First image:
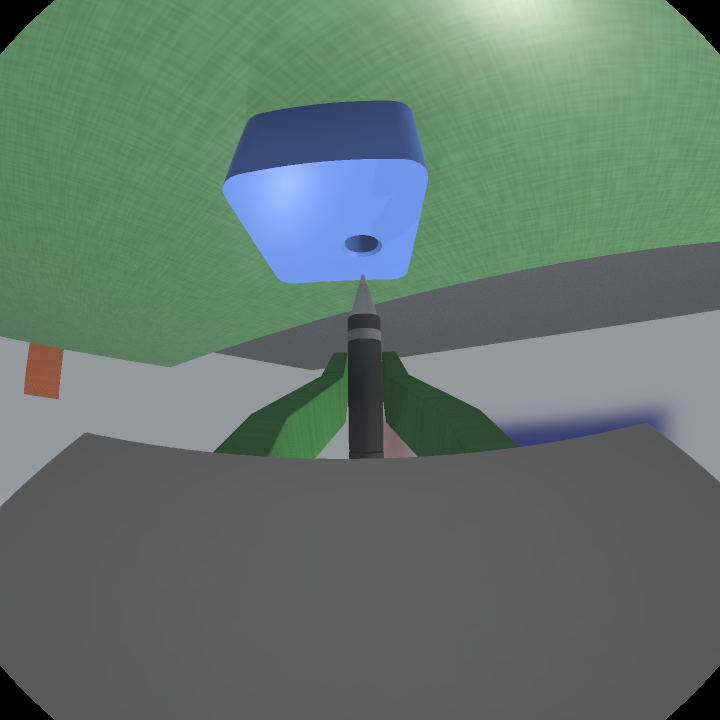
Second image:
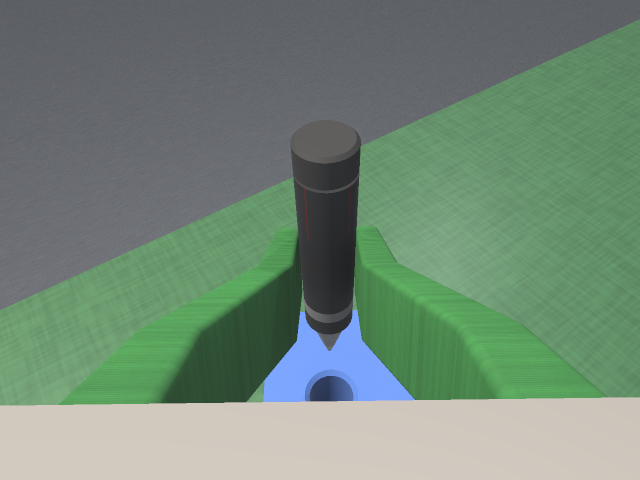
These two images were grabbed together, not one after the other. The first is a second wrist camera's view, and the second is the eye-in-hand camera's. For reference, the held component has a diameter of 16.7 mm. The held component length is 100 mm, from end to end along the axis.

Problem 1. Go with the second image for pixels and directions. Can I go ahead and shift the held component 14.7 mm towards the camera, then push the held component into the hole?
Yes. It's already straight, so go ahead.
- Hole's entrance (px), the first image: (361, 246)
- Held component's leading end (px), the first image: (363, 275)
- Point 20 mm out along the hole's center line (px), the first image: (362, 281)
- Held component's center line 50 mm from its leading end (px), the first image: (364, 366)
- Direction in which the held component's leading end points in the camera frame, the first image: [-0.02, -0.98, 0.19]
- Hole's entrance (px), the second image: (331, 394)
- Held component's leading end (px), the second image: (329, 349)
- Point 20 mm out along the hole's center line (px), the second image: (331, 370)
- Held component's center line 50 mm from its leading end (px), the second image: (328, 270)
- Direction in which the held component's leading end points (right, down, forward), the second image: [0.02, 0.67, 0.74]
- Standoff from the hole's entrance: 8.9 mm
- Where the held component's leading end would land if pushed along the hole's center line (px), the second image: (329, 359)
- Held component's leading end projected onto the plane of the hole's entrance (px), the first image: (362, 261)
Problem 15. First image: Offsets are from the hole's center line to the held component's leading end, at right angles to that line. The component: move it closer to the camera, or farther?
Closer
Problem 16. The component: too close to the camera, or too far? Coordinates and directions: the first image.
Too far
